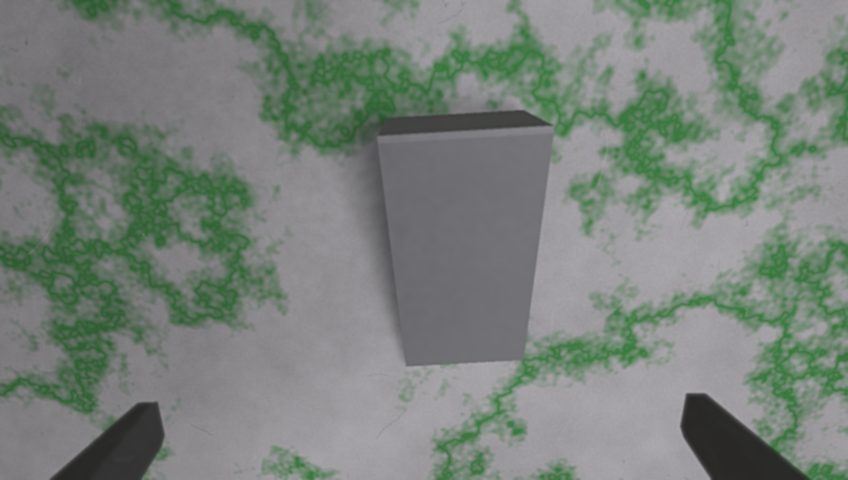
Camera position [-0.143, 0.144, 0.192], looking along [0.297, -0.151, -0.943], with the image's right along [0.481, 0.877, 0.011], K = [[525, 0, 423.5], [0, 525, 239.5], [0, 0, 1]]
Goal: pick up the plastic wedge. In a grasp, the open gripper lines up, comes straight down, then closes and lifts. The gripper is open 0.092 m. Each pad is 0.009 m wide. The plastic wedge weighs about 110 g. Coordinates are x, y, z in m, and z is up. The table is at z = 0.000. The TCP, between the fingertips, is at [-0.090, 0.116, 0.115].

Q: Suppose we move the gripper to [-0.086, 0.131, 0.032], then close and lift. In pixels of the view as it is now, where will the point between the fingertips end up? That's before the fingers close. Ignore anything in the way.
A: [467, 238]

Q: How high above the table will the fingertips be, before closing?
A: 0.032 m

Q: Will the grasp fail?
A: Yes

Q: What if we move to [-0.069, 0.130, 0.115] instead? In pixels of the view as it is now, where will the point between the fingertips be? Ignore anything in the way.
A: [546, 464]

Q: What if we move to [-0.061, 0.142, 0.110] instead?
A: [611, 452]

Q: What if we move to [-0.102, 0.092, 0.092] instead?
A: [300, 350]

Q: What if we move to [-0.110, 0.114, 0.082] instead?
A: [372, 260]

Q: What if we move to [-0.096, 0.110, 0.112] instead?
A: [378, 394]

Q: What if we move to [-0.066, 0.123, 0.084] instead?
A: [496, 394]

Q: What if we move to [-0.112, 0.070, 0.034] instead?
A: [265, 261]
